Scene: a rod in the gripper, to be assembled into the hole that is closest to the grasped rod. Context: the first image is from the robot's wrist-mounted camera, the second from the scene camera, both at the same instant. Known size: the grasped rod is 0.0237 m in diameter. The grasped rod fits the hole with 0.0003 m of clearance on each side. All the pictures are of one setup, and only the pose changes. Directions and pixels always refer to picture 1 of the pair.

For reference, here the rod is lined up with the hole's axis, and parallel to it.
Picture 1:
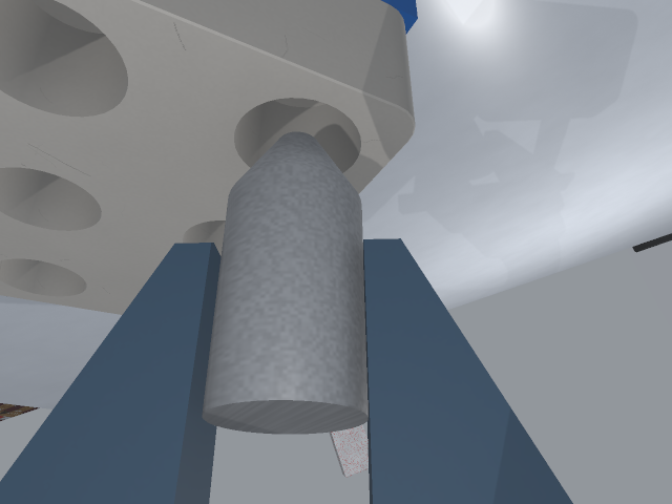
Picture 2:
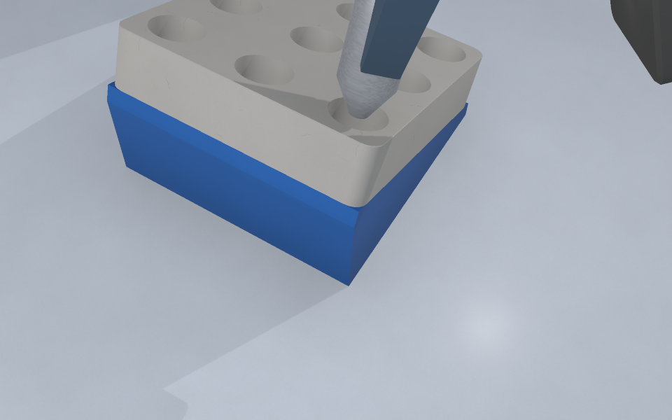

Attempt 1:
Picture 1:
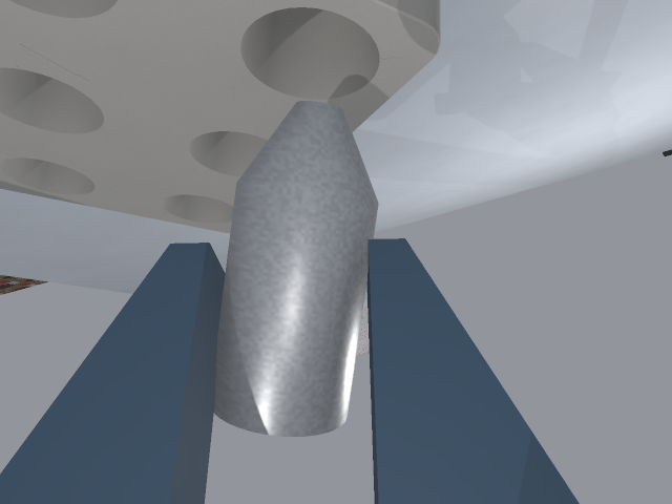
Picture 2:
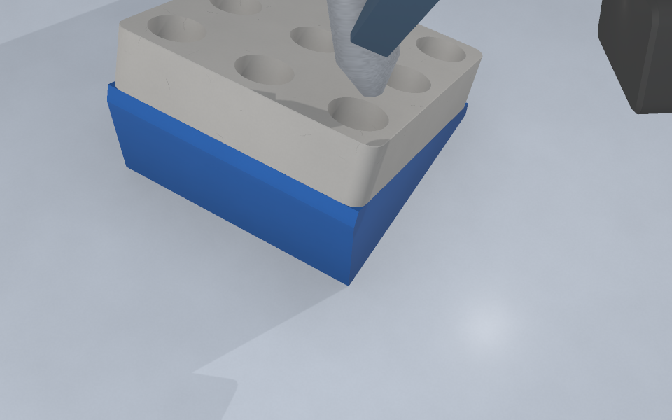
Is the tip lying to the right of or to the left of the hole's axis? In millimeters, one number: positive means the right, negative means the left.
2
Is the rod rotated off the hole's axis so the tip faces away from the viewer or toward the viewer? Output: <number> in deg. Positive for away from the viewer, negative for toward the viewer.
-21
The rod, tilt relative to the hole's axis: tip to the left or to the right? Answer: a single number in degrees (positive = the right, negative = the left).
3
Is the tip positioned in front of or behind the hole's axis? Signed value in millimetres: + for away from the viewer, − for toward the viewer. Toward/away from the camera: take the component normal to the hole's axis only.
-3

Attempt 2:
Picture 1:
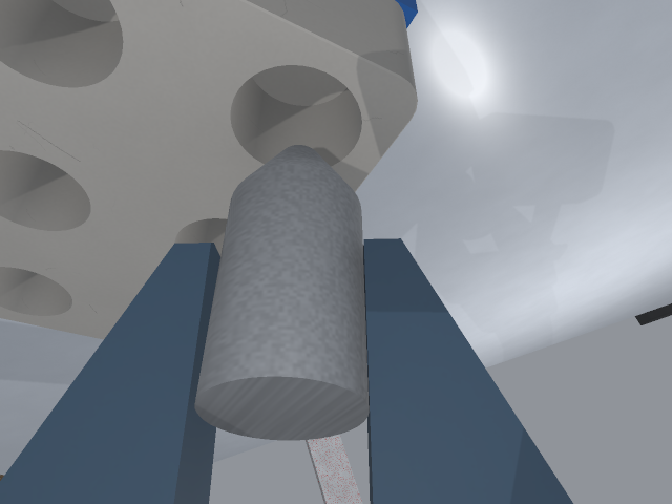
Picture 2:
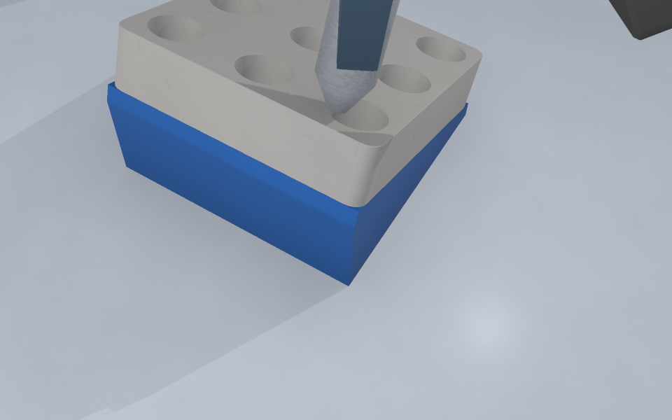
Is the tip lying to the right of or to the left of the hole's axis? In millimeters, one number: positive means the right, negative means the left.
1
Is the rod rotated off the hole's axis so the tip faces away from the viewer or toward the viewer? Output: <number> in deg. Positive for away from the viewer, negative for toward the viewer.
0
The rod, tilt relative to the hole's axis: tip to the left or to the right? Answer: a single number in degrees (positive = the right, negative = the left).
0
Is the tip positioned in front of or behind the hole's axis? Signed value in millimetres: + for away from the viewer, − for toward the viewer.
8

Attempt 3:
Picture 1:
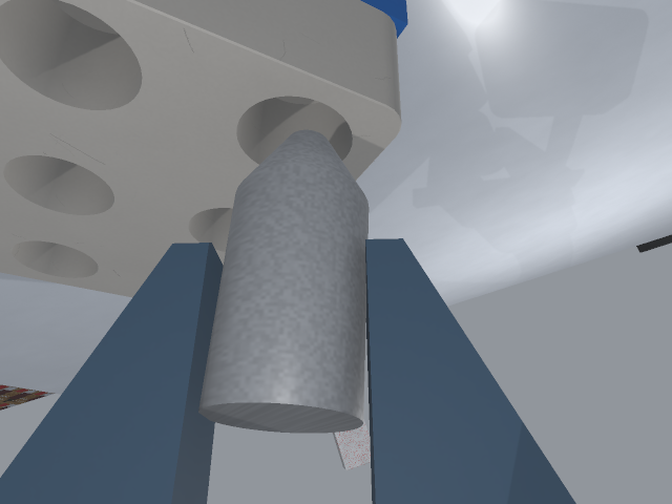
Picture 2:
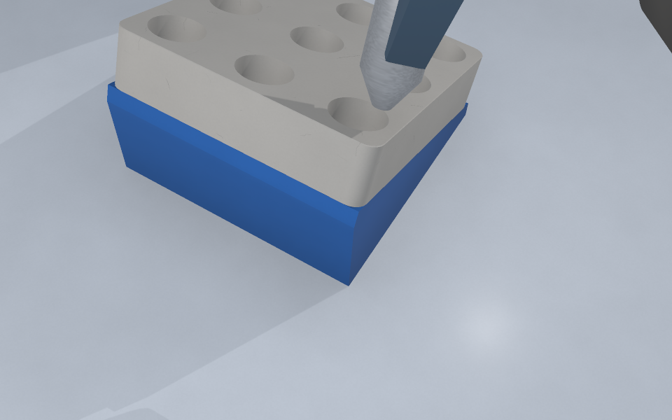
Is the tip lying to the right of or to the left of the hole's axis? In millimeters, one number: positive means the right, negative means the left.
3
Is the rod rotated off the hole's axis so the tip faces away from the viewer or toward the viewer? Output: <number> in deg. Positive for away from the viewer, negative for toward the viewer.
-1
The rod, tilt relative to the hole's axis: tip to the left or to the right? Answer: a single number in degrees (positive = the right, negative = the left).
2
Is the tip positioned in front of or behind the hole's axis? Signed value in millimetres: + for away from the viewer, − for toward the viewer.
-8

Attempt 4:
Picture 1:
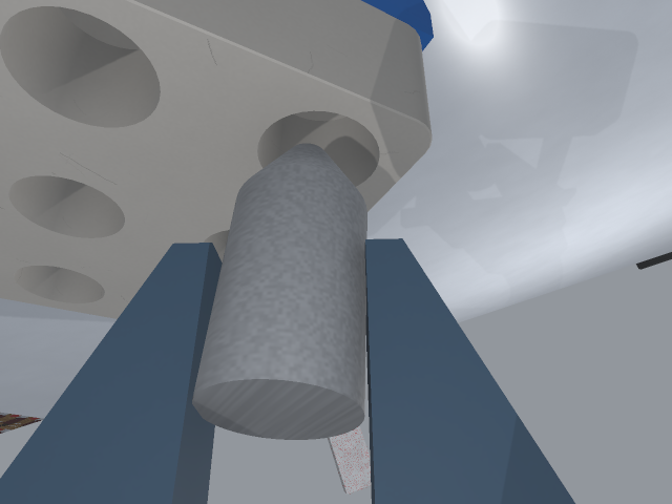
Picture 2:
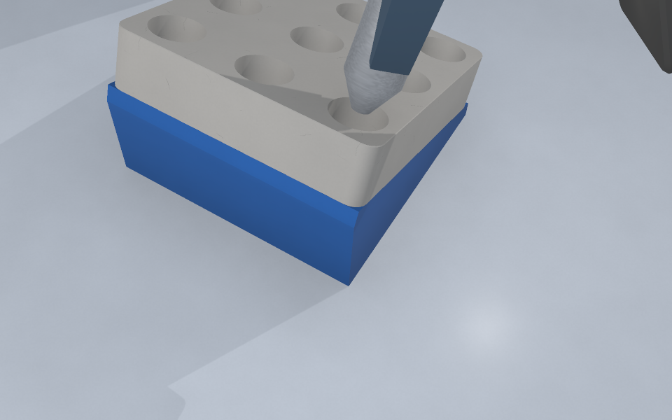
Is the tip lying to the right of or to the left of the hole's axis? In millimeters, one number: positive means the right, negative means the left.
-2
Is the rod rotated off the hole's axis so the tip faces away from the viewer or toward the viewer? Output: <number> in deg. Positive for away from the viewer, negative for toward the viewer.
6
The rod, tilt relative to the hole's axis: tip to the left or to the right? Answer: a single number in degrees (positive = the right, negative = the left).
3
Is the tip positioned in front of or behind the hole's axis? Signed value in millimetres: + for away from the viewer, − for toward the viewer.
-1

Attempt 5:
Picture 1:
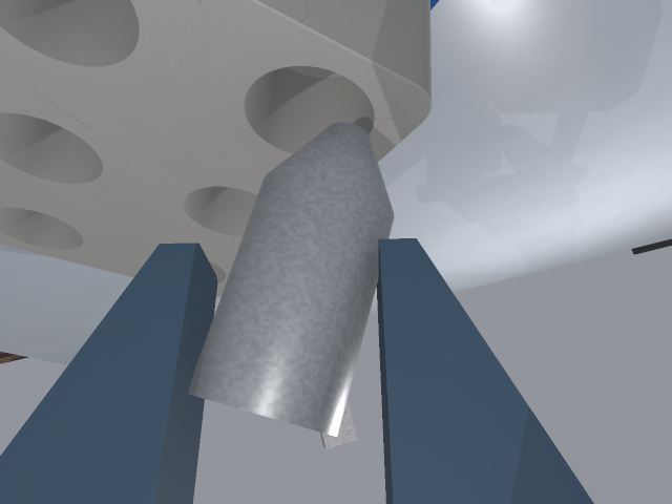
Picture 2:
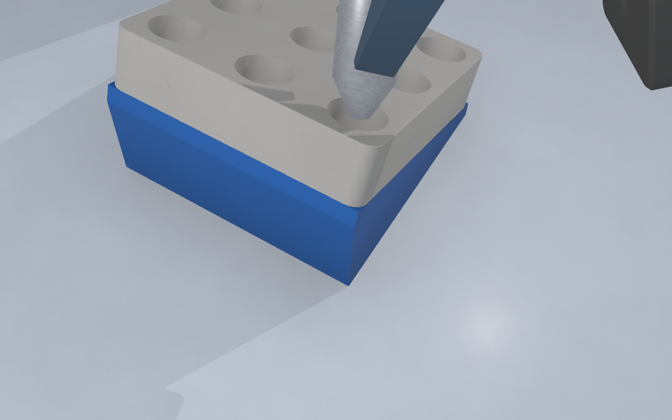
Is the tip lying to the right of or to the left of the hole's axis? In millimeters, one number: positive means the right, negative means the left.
8
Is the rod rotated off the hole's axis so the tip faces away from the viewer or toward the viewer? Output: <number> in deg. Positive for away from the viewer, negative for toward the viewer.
-8
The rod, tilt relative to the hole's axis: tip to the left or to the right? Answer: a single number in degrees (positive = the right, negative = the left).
11
